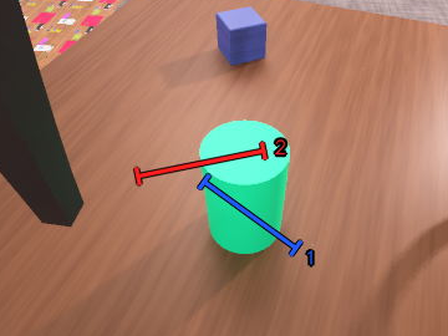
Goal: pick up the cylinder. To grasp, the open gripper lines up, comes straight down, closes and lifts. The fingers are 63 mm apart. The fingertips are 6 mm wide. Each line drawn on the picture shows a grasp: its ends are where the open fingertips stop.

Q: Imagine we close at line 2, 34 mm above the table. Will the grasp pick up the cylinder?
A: No.
